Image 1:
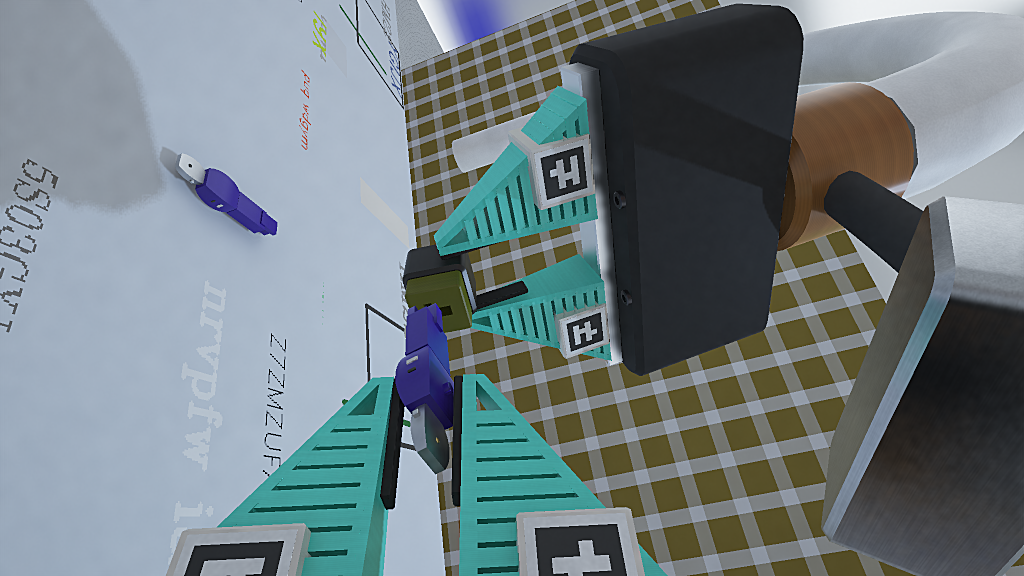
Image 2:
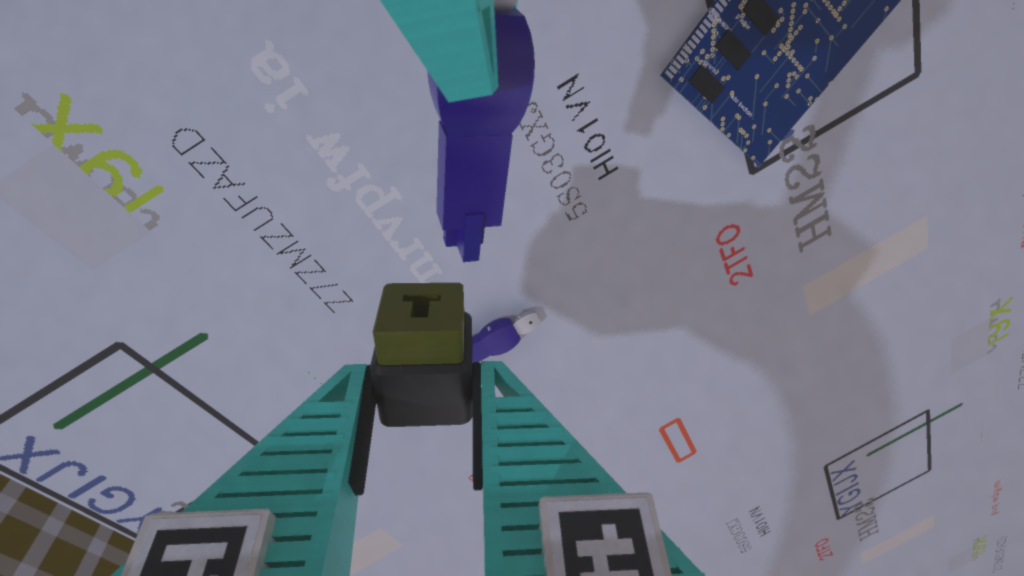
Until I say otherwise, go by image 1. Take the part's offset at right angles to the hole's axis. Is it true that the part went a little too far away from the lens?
No

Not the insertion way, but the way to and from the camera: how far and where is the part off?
8.2 mm too close to the camera

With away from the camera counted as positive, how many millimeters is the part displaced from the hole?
-8.2 mm

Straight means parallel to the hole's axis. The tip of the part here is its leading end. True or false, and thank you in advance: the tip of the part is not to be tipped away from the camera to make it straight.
True

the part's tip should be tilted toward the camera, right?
yes

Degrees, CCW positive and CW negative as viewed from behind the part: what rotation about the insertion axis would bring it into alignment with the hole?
-13.9°

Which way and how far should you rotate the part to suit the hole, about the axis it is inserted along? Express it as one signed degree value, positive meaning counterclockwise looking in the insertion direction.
-13.9°

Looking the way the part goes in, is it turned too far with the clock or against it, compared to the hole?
Against it

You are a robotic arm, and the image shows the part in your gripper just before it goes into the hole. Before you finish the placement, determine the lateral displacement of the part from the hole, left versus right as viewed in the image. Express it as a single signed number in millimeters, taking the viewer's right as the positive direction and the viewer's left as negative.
-3.3 mm

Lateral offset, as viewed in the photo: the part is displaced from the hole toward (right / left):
Left

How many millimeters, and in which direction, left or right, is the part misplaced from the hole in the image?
3.3 mm, left

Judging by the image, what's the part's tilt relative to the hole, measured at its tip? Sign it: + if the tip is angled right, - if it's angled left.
-4.1°
